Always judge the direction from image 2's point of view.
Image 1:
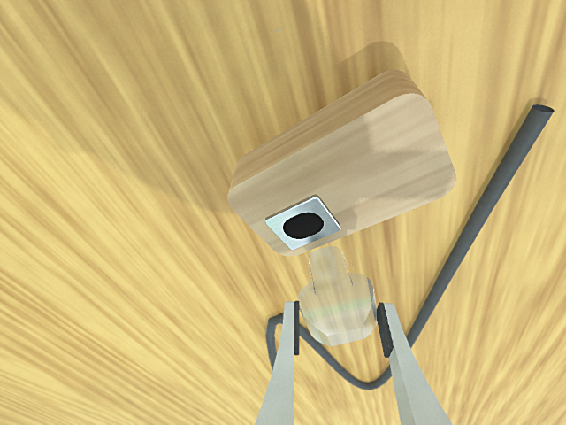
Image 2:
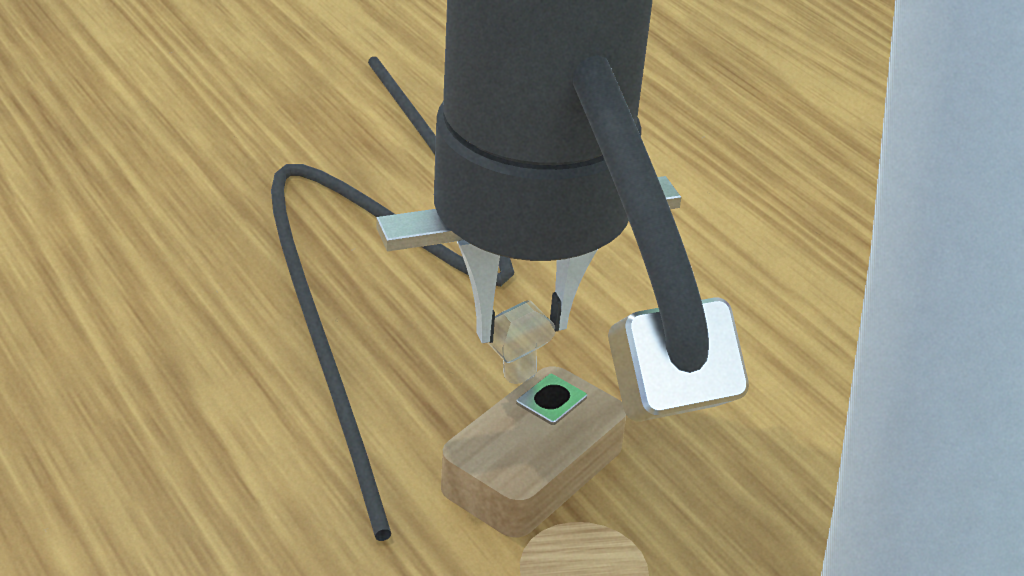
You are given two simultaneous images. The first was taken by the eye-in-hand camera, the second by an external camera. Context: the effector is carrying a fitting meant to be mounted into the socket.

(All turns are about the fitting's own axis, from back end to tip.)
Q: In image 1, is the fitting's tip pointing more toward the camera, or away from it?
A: Away

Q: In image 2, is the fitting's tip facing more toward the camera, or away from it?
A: Away

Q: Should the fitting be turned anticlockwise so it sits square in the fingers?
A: No
